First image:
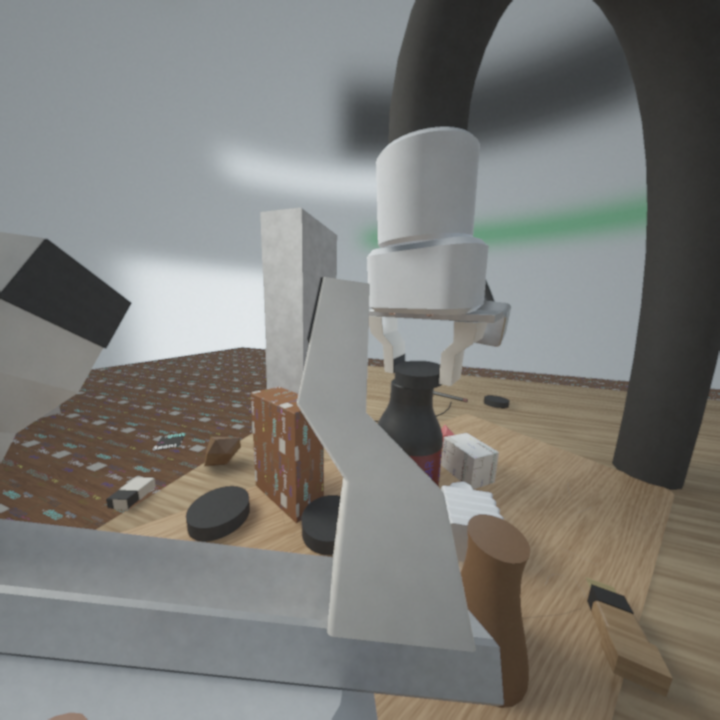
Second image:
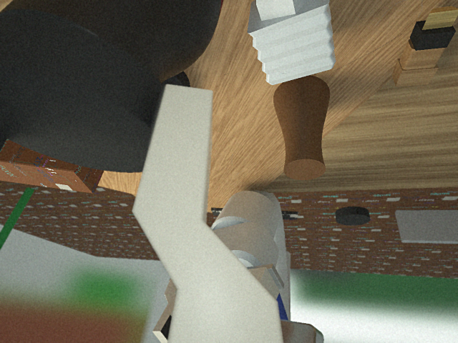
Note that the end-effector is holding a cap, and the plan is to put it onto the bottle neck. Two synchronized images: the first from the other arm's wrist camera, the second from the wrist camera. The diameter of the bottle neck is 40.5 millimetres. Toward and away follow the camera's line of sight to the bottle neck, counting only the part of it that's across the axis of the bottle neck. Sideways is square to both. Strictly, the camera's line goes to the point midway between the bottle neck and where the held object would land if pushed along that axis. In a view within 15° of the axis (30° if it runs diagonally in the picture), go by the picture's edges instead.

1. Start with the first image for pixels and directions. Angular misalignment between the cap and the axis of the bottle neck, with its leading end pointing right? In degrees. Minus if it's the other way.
3
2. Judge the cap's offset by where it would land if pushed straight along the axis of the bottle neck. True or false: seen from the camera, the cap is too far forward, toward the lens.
True
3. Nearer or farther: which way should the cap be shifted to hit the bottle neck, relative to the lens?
Farther
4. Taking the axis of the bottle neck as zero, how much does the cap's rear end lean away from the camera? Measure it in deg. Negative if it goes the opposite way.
-7
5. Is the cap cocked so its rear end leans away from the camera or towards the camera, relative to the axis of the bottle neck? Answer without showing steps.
towards
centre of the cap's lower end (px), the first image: (418, 379)
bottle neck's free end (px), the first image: (412, 382)
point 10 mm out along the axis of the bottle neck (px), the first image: (413, 372)
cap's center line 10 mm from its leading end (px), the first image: (419, 369)
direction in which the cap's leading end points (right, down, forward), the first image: [0.05, 0.95, 0.30]
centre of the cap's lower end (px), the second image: (90, 96)
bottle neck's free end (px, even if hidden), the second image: (76, 88)
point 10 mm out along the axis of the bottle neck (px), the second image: (59, 115)
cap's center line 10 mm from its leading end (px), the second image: (77, 128)
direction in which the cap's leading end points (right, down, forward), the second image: [0.11, -0.92, 0.38]
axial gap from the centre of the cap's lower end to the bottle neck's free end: 3.3 mm
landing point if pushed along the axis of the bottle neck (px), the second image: (95, 88)
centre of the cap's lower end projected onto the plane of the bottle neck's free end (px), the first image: (418, 383)
